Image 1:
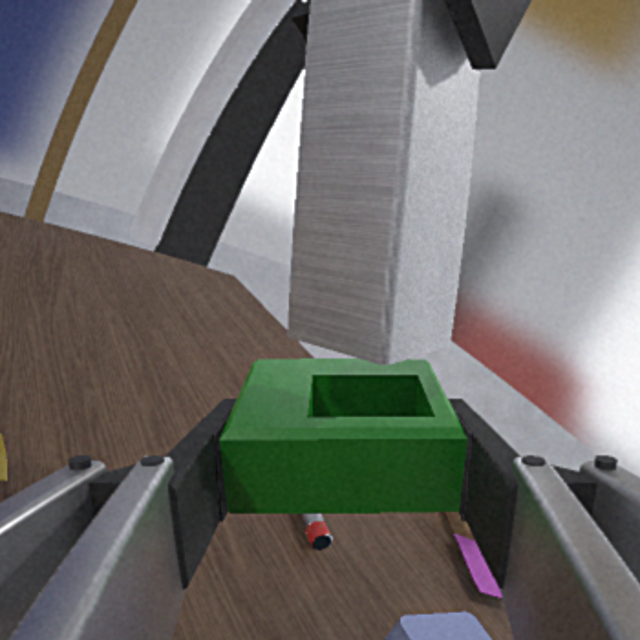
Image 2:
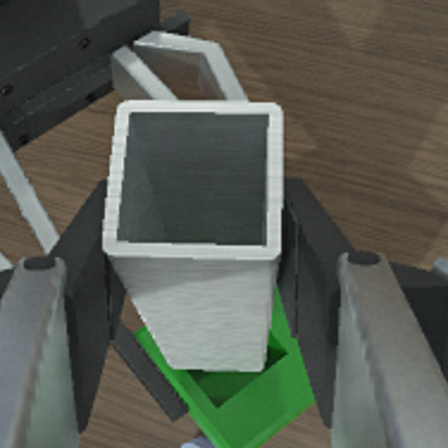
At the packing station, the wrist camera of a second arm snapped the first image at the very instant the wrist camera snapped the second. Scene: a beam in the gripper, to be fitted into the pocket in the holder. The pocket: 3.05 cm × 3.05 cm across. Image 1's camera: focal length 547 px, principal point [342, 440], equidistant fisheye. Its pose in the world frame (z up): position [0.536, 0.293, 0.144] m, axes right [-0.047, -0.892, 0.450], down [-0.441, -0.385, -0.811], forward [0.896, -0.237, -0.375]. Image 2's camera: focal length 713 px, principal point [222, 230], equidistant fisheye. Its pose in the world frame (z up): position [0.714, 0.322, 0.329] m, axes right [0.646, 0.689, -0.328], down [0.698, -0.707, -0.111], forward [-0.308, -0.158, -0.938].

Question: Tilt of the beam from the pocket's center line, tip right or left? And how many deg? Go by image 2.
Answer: Right, 2°
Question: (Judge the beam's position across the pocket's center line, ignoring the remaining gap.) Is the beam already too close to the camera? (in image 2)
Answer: No
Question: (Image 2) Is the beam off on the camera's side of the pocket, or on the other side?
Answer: the other side
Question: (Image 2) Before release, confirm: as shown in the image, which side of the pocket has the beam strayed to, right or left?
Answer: Left
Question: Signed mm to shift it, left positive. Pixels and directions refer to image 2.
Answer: -3 mm
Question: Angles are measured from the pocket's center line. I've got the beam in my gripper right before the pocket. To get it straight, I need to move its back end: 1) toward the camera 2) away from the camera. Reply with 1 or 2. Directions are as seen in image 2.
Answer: 2
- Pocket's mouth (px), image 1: [368, 393]
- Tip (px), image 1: [370, 340]
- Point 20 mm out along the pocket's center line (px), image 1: [369, 319]
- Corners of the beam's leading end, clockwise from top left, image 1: [283, 336], [359, 321], [453, 345], [384, 366]
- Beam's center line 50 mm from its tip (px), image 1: [388, 134]
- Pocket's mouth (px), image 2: [224, 346]
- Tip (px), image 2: [217, 323]
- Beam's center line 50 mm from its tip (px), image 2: [210, 276]
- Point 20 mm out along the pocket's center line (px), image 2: [225, 328]
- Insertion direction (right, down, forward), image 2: [-0.02, 0.42, 0.91]
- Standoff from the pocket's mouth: 16 mm
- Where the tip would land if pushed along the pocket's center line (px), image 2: [217, 337]
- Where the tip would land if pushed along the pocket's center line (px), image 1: [369, 399]
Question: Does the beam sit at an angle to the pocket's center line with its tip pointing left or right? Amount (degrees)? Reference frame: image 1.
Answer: Left, 4°
